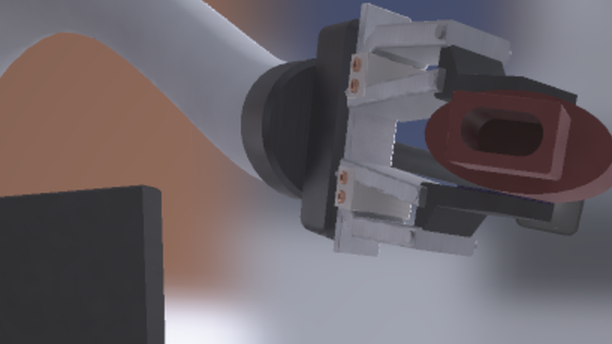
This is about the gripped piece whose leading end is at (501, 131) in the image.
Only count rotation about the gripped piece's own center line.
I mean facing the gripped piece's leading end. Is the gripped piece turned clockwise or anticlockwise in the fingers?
anticlockwise
